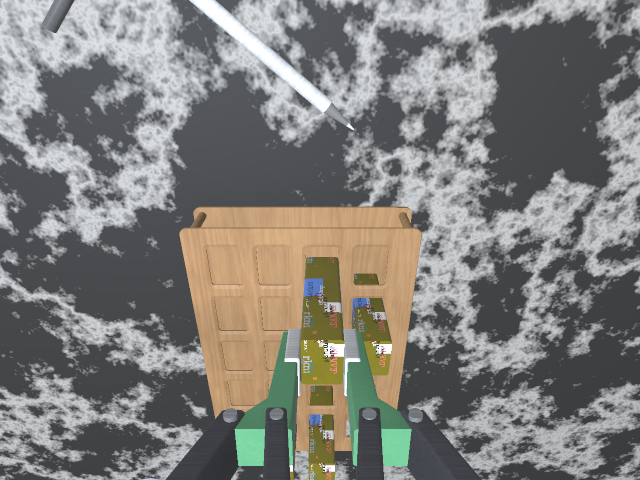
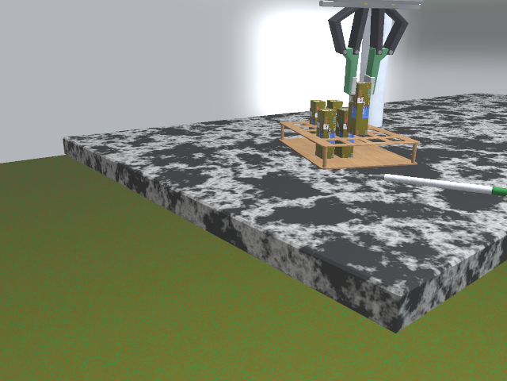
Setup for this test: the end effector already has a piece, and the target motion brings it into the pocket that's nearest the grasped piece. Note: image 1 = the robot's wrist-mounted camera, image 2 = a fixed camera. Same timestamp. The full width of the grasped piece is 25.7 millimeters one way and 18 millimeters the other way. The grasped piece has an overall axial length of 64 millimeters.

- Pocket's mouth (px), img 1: (322, 267)
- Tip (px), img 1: (322, 276)
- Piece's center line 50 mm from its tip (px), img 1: (322, 338)
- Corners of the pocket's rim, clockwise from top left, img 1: (305, 247), (338, 247), (337, 286), (306, 286)
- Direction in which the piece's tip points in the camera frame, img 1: [0.00, -0.48, 0.88]
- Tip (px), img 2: (356, 133)
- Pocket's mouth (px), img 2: (356, 140)
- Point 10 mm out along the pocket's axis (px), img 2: (356, 132)
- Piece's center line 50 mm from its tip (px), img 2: (359, 93)
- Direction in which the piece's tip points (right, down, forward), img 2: [-0.01, 0.95, 0.30]
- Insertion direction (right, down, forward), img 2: [-0.01, 0.95, 0.30]
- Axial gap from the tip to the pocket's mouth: 9.8 mm
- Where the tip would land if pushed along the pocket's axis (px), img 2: (356, 140)
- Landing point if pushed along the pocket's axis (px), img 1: (322, 267)
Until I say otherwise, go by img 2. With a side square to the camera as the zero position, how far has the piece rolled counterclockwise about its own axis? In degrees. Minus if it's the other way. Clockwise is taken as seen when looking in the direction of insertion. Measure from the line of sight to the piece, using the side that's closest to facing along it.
26
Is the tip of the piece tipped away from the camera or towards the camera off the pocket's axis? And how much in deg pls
0°
